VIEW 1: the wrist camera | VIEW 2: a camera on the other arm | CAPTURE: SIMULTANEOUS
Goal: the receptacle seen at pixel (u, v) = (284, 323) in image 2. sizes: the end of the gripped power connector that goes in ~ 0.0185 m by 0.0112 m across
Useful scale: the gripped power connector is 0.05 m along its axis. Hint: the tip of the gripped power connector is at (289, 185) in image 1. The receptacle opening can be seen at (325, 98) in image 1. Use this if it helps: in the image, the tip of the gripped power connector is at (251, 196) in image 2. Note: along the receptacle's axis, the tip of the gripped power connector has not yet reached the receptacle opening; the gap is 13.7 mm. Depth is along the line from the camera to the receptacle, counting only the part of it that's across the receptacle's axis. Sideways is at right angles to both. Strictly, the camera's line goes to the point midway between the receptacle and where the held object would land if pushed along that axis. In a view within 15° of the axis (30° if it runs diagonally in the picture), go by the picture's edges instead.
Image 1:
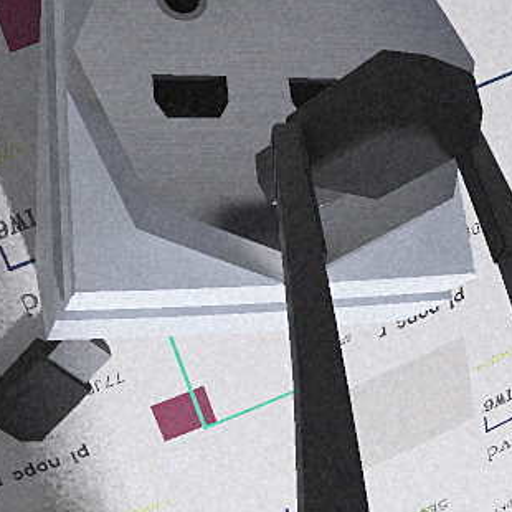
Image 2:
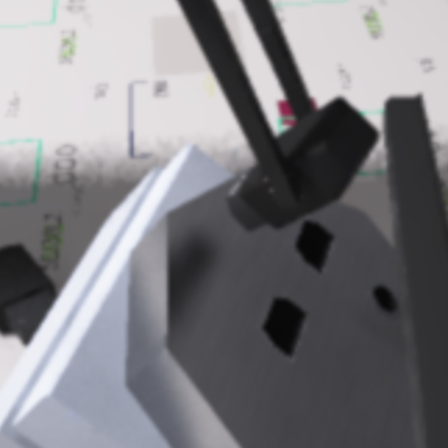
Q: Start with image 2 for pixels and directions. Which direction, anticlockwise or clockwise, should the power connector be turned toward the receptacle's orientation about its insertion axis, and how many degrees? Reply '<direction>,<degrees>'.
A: anticlockwise,3
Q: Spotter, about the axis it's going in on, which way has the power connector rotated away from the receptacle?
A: Clockwise
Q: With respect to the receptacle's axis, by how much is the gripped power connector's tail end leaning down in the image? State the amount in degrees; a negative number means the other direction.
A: 9
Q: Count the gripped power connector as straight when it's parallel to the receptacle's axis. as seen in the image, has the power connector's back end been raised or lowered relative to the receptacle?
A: it's been lowered.
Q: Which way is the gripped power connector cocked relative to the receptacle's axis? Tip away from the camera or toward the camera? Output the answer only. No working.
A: away
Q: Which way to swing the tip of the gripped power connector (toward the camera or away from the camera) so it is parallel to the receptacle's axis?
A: toward
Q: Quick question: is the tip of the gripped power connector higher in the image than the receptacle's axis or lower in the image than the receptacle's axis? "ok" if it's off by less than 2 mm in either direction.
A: higher
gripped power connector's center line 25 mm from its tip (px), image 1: (363, 140)
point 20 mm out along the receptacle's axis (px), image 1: (355, 64)
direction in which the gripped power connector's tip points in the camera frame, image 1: [-0.50, 0.40, 0.77]
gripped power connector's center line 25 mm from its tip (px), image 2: (297, 170)
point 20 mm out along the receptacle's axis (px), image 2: (327, 288)
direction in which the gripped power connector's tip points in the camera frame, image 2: [-0.47, 0.32, 0.82]
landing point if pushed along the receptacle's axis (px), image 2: (224, 222)
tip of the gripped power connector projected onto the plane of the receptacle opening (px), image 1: (270, 203)
